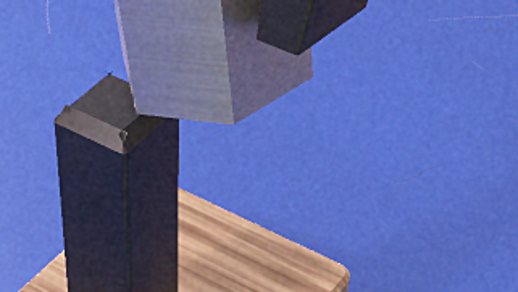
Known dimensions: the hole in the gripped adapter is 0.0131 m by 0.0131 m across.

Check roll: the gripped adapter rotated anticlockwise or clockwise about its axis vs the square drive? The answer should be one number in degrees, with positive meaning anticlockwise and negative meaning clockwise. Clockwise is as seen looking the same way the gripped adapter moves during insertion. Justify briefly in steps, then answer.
Across its lower end, its midline runs from (129, 61) to (306, 78)
Matched to the square drive, that would run from (141, 48) to (295, 92)
So it's rolled about 15° anticlockwise
Answer: 15
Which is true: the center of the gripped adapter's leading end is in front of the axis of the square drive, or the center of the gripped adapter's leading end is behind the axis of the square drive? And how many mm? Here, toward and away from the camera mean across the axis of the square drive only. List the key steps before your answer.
Lower end at (215, 69), square drive at (116, 101)
Gap along the axis ≈ 1.9 mm
Pushed straight on, it lands at (215, 81)
Its miss has a component of 18.2 px away from the viewer
Scale that way ≈ 4.58 px/mm
Offset = 18.2 / 4.58 = 4.0 mm
Answer: Behind, 4.0 mm
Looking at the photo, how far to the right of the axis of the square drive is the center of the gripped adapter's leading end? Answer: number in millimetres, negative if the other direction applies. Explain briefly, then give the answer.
Lower end at (215, 69), square drive at (116, 101)
Gap along the axis ≈ 1.9 mm
Pushed straight on, it lands at (215, 81)
Its miss has a component of 99.4 px to the right
Scale that way ≈ 7.39 px/mm
Offset = 99.4 / 7.39 = 13.5 mm
Answer: 13.5
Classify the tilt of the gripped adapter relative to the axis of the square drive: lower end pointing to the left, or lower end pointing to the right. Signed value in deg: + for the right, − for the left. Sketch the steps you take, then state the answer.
Lower end at (215, 69)
10 mm back along its center line: (208, 4)
If it were straight, that would be at (217, 6)
The difference has a component of 9.2 px to the left
At about 7.74 px/mm, that's 9.2 / 7.74 = 1.2 mm
Its top leans asin(1.2 / 10) = 7° that way, so its lower end points to the right
Answer: 7
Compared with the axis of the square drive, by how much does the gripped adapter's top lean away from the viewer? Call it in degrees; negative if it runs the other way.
4
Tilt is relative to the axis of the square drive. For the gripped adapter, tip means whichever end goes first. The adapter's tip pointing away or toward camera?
toward
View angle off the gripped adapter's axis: 57 degrees
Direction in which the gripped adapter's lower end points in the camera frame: [0.17, 0.68, 0.71]
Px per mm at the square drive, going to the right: 7.4
